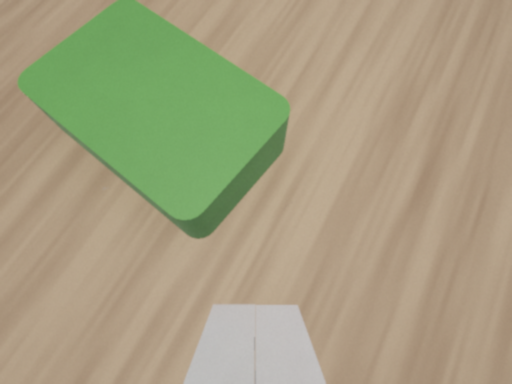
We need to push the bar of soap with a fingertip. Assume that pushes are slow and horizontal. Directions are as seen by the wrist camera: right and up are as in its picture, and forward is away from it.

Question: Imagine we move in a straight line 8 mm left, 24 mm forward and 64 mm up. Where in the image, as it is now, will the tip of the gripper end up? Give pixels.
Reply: [234, 147]

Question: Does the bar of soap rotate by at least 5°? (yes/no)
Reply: yes
